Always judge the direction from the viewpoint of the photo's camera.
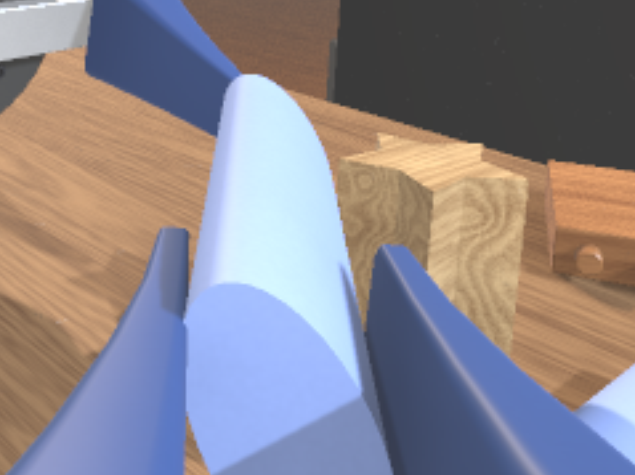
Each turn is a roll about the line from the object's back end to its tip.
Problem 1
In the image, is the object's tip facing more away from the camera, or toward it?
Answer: Away
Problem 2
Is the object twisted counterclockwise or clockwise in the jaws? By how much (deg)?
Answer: 29° counterclockwise
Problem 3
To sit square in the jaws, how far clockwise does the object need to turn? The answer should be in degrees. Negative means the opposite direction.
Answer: 29
